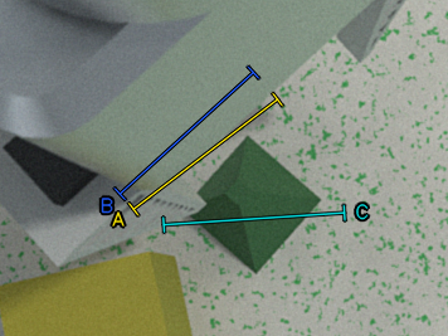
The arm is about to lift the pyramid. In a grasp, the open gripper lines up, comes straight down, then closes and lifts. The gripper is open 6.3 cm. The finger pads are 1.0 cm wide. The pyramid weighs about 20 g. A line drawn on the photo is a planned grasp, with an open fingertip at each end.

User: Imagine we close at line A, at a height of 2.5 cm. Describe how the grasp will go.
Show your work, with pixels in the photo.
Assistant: Open fingertips: [133, 209] and [277, 99]
Way in: clear.
Between the pads: nothing. They close 0.5 cm to the side of it.
Answer: The fingers miss it, and close on air.
